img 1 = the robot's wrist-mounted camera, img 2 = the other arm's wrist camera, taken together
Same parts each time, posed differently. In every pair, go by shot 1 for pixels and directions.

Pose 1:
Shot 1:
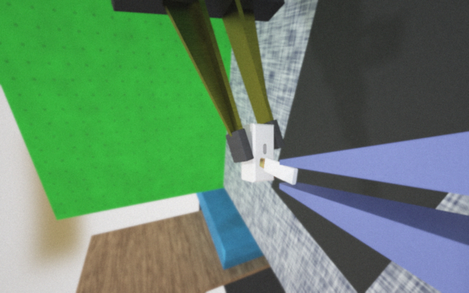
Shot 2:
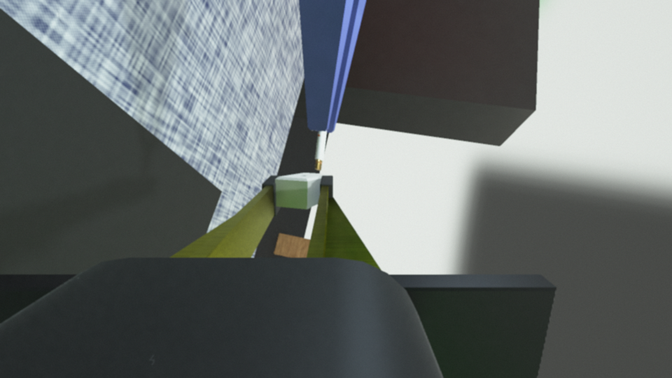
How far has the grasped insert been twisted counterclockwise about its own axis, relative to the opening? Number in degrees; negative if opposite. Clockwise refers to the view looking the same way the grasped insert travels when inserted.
-1

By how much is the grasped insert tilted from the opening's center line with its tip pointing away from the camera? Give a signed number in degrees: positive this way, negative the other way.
1
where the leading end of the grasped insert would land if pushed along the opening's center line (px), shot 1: (258, 161)
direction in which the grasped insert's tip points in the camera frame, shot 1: [-0.45, -0.18, 0.87]

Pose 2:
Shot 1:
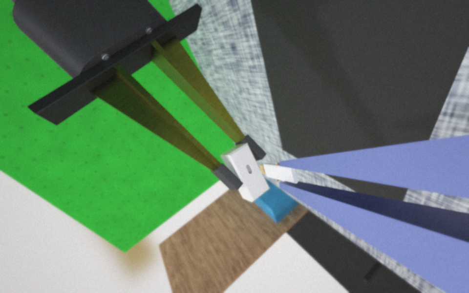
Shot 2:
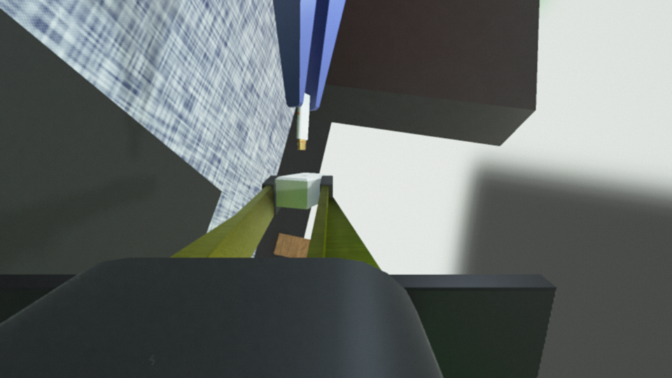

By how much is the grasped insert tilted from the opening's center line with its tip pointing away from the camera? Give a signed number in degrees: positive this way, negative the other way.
-1
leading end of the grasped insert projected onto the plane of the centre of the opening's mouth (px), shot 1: (250, 167)
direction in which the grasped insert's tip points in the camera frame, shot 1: [-0.43, 0.00, 0.90]

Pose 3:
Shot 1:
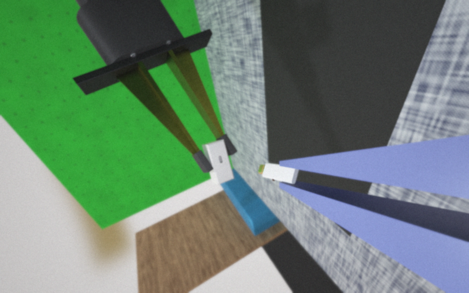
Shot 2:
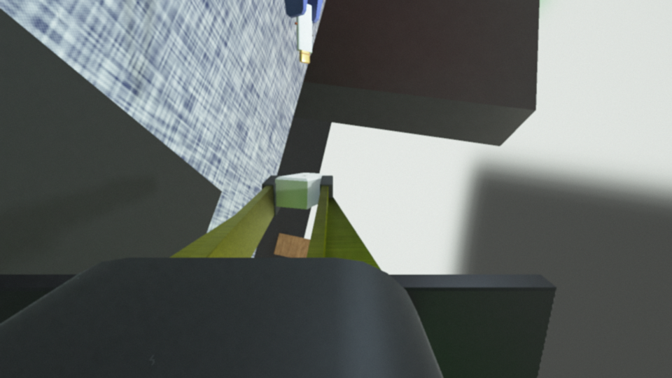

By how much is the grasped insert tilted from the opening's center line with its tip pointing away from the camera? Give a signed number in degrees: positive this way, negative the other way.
-3
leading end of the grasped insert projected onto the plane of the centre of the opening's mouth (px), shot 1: (223, 162)
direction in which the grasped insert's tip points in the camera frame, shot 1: [-0.48, -0.01, 0.88]

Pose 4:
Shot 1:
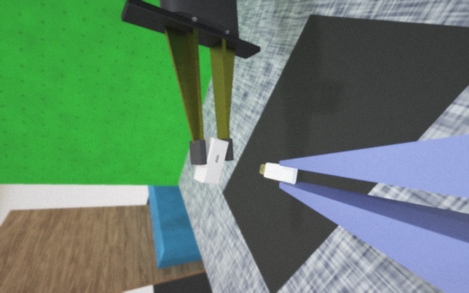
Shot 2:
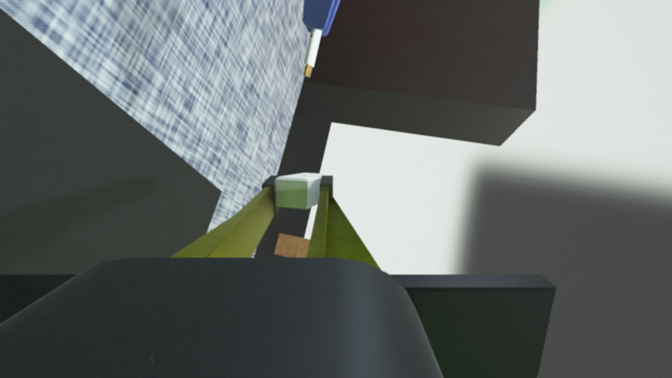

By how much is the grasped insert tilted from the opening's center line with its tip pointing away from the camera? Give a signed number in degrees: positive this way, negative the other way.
14
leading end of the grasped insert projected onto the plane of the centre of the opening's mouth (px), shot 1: (216, 156)
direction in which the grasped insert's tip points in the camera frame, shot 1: [-0.43, 0.00, 0.90]
